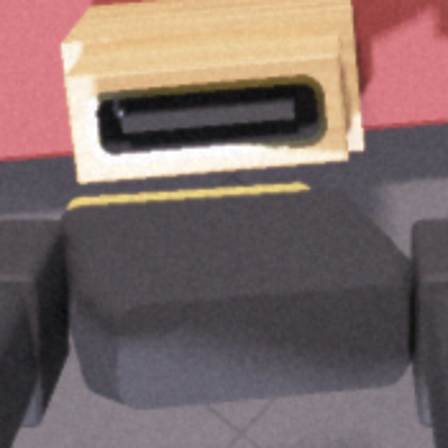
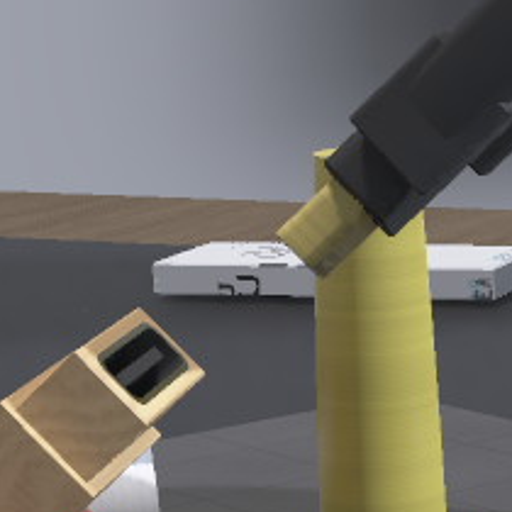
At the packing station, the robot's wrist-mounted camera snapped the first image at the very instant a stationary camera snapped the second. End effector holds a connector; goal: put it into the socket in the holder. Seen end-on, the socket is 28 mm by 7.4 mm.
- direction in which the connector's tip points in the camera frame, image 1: [-0.24, -0.25, 0.94]
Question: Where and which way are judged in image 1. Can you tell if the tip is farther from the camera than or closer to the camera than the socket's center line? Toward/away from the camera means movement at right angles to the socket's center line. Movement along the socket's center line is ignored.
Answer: farther
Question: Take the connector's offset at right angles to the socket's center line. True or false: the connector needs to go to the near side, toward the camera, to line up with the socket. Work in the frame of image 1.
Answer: True
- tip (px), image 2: (299, 257)
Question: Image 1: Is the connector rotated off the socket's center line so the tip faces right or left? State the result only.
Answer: left
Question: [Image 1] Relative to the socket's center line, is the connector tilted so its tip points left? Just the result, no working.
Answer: yes
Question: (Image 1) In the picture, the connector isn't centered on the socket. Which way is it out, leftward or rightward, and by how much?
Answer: Rightward, 1 mm
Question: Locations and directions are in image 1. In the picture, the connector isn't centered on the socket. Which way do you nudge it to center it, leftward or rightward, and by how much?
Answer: Leftward, 1 mm
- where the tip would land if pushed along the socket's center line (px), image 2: (166, 385)
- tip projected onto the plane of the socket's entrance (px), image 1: (208, 154)
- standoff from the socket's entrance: 27 mm
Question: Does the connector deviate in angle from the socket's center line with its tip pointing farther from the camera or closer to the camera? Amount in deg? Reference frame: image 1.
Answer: 5° farther
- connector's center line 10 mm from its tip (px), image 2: (351, 208)
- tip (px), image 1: (191, 218)
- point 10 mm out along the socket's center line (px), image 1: (201, 139)
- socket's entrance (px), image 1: (207, 119)
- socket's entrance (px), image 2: (144, 362)
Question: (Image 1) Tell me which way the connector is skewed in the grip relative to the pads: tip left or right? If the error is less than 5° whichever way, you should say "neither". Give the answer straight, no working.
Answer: left
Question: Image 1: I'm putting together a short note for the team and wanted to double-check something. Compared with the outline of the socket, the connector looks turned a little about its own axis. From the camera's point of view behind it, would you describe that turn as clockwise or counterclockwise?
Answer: Clockwise
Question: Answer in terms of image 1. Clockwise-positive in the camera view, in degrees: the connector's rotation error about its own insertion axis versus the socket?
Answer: 5°
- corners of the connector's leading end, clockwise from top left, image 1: (66, 198), (310, 181), (311, 238), (68, 256)
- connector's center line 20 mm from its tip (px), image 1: (223, 273)
